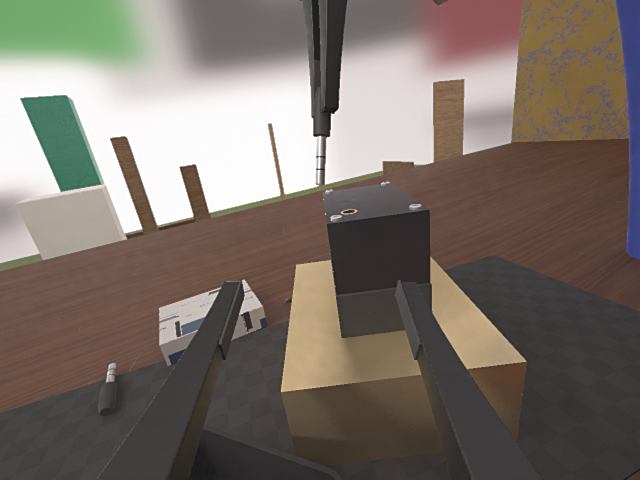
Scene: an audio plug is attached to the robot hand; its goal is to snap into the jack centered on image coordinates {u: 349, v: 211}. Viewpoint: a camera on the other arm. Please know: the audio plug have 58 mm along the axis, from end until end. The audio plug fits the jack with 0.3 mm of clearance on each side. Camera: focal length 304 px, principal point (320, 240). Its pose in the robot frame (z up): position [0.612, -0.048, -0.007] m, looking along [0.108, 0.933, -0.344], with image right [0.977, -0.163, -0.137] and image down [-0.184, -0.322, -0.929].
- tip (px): (319, 185)
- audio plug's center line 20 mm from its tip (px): (321, 152)
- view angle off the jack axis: 74°
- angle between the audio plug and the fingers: 3°
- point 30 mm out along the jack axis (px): (343, 158)
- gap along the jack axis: 13.6 mm
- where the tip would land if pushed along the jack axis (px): (322, 206)
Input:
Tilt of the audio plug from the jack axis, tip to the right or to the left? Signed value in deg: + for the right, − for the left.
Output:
-9
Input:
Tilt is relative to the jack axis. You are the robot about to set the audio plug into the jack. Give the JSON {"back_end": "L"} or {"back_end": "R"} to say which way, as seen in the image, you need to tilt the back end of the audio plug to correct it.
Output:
{"back_end": "L"}
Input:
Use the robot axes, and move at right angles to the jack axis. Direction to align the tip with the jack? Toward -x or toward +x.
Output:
+x
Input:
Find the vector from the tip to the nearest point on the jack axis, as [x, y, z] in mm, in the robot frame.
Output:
[11.3, -23.1, 0.0]
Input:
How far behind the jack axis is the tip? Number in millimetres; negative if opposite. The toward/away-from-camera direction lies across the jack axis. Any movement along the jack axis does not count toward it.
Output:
20.7
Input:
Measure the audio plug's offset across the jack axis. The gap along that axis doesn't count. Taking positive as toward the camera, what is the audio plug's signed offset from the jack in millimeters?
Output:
-20.7 mm
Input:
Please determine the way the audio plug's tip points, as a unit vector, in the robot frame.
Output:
[-0.21, -0.22, -0.95]
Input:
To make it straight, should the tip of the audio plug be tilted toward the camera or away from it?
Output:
The tip should be tilted 15° away from the camera.
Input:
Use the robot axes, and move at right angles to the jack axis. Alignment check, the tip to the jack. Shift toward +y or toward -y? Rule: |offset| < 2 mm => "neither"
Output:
-y
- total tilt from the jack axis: 18°
